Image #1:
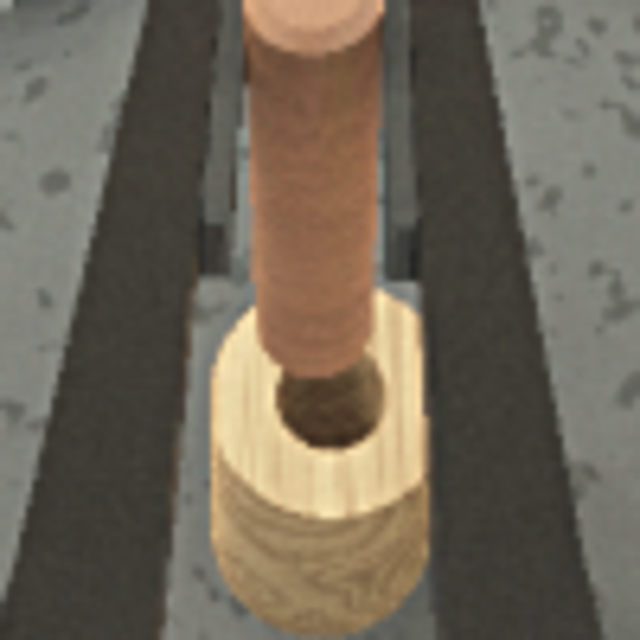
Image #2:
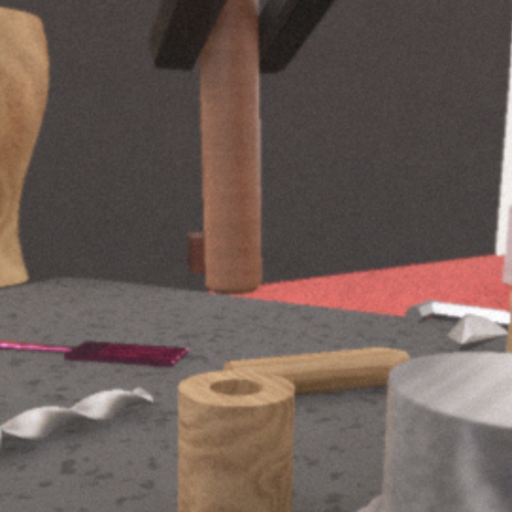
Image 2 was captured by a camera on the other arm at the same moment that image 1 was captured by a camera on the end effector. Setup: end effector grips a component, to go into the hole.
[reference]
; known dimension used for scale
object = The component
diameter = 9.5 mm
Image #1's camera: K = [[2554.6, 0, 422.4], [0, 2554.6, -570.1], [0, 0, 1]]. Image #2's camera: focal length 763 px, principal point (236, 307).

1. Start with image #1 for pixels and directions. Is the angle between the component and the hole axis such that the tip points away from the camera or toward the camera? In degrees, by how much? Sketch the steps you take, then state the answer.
If it were straight, the component would be seen about 25° from end-on
It's seen about 26° from end-on
Its top leans 26 - 25 = 1° away from the camera, so its tip points toward the camera
Final answer: 1° toward

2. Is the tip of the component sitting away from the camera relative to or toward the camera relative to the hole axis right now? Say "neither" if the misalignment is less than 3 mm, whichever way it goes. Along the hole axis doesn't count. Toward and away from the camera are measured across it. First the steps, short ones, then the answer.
Image #1: tip at (315, 328), hole at (331, 395)
Image #2: tip at (233, 291), hole at (236, 387)
Let g be the gap along the axis, d the offset away from image #1's camera, and s the offset to the right in image #1
s ≈ -1.8 mm
In image #1 it looks 5.0 mm out along the axis: 0.4 g + 0.92 d + 0.01 s = 5.0
In image #2 it looks 16.3 mm out along the axis: 0.95 g + 0.28 d + 0.12 s = 16.3
Solving: g = 18.1 mm, d = -2.4 mm
Final answer: neither

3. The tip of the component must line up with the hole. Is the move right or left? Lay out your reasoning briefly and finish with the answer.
Tip at (315, 328), hole at (331, 395)
Gap along the axis ≈ 18.1 mm
Pushed straight in, it lands at (309, 422)
Its miss has a component of 20.4 px left
Scale that way ≈ 11.57 px/mm
Offset = 20.4 / 11.57 = 1.8 mm
Final answer: right

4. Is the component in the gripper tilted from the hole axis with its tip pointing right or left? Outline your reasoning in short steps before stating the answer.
Tip at (315, 328)
30 mm back along its center line: (313, 139)
If it were straight, that would be at (326, 143)
The difference has a component of 12.5 px left
At about 13.76 px/mm, that's 12.5 / 13.76 = 0.9 mm
Its top leans asin(0.9 / 30) = 2° that way, so its tip points right
Final answer: right
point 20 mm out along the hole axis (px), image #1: (339, 289)
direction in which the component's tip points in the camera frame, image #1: [-0.03, 0.71, 0.71]
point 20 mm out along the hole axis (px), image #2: (237, 277)
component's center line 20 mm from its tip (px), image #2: (231, 172)
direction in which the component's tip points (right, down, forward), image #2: [0.02, 0.98, 0.21]
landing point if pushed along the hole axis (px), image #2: (232, 392)

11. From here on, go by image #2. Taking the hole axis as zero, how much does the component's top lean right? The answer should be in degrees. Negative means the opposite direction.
-2

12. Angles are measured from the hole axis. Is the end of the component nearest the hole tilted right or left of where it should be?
right
